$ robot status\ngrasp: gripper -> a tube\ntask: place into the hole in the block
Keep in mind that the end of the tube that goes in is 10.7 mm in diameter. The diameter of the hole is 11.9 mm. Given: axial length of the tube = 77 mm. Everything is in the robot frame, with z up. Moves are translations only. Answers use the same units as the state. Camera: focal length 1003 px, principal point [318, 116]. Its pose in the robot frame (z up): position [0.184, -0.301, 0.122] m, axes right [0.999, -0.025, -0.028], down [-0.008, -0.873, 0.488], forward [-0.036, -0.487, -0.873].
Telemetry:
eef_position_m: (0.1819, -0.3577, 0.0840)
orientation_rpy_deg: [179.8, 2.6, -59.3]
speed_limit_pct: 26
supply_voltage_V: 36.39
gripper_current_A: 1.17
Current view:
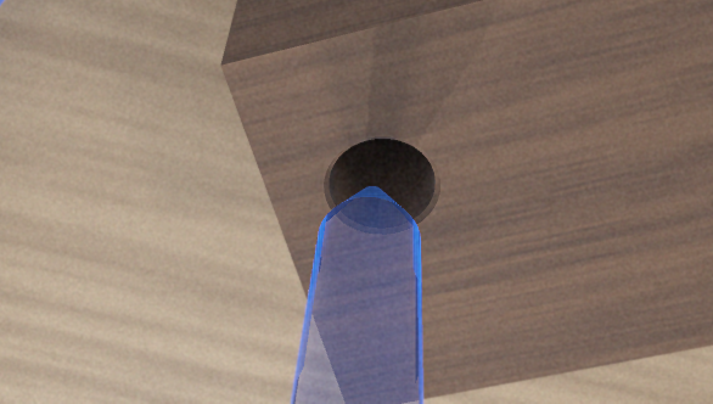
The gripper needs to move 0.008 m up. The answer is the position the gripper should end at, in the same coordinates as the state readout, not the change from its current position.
(0.1819, -0.3577, 0.0920)
